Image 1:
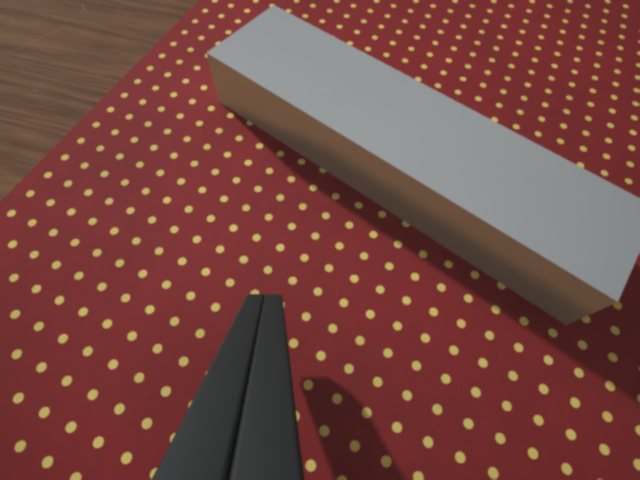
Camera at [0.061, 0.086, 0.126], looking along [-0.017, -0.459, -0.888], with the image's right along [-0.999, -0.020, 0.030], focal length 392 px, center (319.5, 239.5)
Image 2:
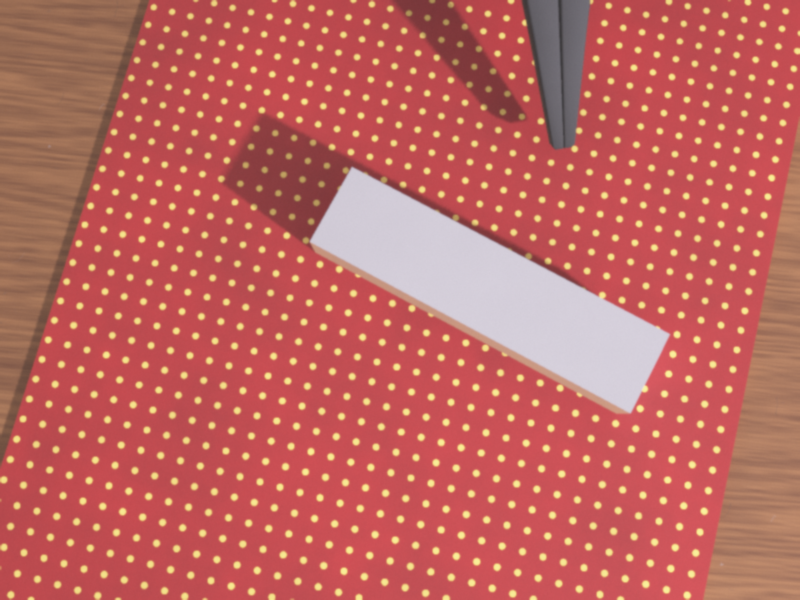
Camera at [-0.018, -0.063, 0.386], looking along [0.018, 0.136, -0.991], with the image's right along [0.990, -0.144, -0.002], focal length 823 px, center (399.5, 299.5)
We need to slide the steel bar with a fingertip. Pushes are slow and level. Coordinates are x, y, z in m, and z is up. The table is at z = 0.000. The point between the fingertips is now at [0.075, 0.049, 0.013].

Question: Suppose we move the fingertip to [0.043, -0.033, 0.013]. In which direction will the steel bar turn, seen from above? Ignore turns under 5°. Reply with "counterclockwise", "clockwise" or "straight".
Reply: clockwise

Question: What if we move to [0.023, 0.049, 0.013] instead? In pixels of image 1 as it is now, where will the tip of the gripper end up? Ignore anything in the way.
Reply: [436, 307]
